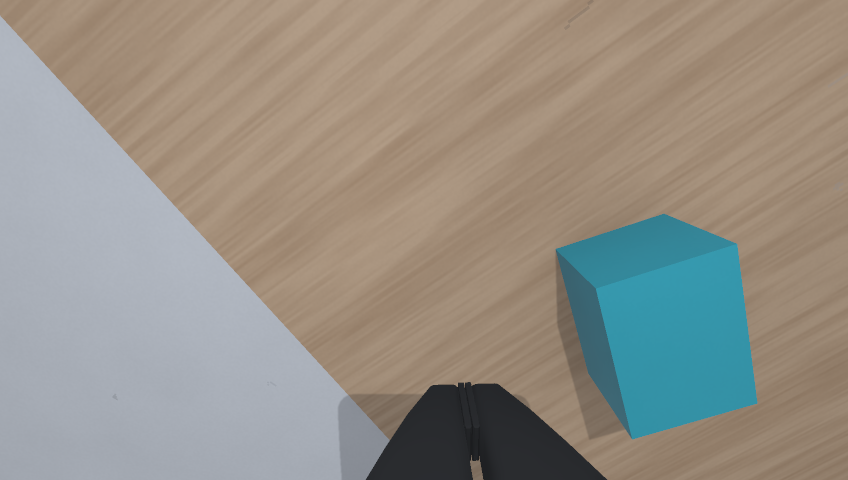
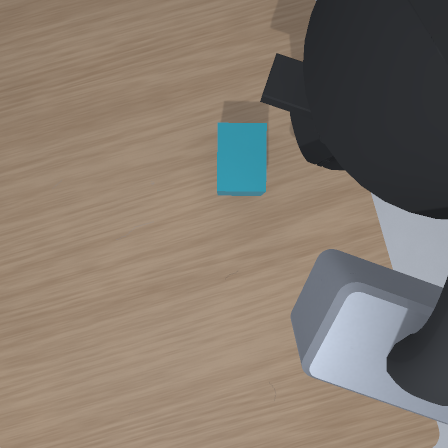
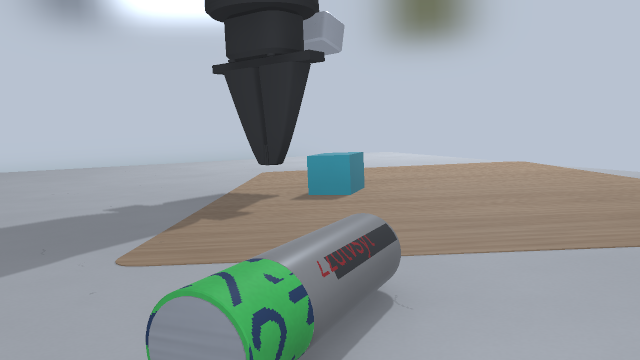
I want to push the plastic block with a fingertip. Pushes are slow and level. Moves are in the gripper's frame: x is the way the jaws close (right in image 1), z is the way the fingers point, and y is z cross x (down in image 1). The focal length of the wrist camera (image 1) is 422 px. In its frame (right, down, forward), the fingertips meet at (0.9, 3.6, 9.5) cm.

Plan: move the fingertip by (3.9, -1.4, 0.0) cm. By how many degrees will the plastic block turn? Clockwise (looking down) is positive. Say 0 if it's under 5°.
0

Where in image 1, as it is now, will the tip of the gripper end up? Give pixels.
(643, 339)

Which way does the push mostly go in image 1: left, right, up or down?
right
